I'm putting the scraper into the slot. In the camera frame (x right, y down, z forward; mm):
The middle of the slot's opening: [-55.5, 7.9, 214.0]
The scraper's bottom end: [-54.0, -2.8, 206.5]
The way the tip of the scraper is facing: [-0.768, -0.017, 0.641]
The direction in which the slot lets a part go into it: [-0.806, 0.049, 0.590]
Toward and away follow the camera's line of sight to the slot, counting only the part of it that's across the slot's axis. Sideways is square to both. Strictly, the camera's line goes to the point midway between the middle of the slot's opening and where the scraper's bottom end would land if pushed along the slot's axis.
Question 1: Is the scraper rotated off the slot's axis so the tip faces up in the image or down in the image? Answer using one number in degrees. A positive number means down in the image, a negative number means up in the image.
-4
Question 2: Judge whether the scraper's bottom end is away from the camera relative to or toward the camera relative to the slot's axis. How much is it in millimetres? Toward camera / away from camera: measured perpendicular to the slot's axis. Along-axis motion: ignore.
4.8 mm toward
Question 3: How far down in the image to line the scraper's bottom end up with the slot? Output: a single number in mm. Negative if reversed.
10.6
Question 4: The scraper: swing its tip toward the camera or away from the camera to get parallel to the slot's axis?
Toward
